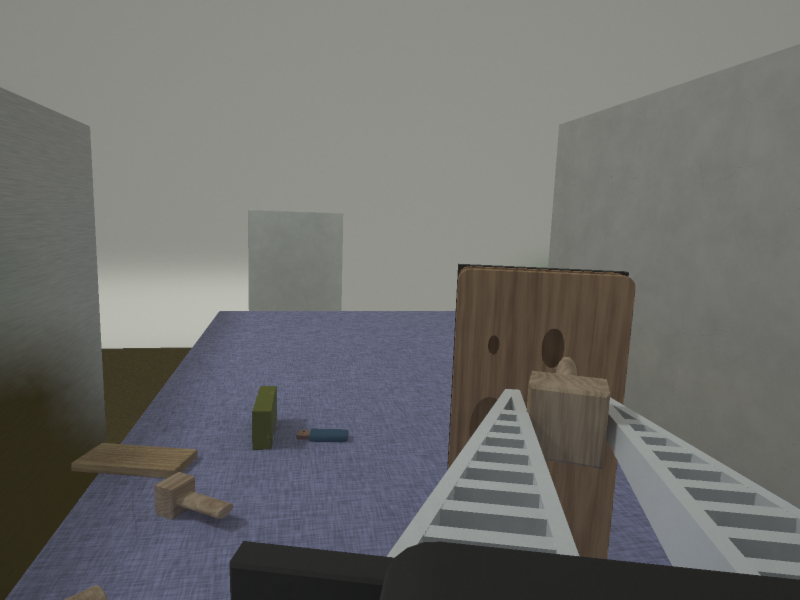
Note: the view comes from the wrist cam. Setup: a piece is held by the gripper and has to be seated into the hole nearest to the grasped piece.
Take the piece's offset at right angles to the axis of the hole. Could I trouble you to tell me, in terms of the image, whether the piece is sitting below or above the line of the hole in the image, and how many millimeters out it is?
Below, 3.2 mm
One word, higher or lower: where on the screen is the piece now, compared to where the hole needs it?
lower
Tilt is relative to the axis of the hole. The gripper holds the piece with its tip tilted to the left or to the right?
The tip is tilted to the right.
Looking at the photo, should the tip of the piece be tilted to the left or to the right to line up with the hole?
To the left.
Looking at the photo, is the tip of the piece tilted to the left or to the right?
To the right.
